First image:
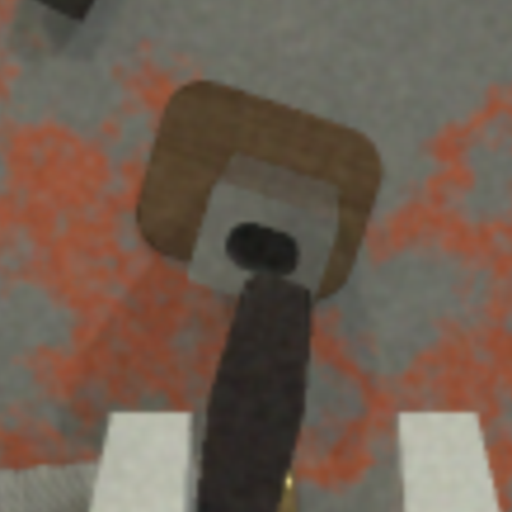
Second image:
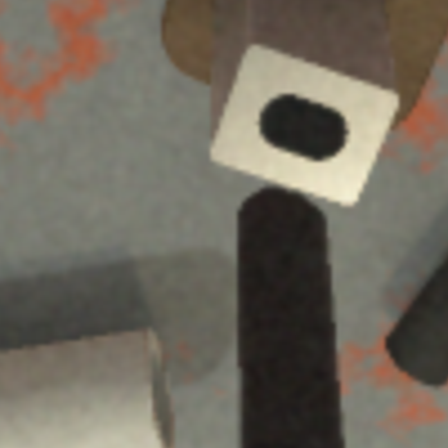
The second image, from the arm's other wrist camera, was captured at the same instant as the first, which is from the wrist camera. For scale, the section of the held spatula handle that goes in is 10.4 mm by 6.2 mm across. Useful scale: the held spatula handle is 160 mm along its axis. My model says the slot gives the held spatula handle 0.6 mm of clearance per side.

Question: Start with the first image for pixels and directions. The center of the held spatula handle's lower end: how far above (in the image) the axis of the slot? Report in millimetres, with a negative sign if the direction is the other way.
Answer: -2

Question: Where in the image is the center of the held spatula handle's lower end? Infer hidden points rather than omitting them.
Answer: [278, 294]

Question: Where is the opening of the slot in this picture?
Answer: [262, 250]

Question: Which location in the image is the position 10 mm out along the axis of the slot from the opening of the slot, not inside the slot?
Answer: [259, 262]

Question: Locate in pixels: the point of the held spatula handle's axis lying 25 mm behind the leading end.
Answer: [270, 333]

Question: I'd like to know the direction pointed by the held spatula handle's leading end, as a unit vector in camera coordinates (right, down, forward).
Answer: [0.04, -0.32, 0.95]

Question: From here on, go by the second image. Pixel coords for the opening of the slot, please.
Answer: [303, 128]

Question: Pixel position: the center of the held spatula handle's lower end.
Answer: [281, 203]

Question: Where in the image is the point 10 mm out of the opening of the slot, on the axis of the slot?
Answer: [306, 168]

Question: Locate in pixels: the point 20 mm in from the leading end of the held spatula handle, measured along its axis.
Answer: [285, 302]

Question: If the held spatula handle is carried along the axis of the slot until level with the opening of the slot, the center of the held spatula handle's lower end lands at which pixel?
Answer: [277, 109]

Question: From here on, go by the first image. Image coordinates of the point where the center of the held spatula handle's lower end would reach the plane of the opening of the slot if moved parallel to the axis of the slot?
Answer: [284, 266]
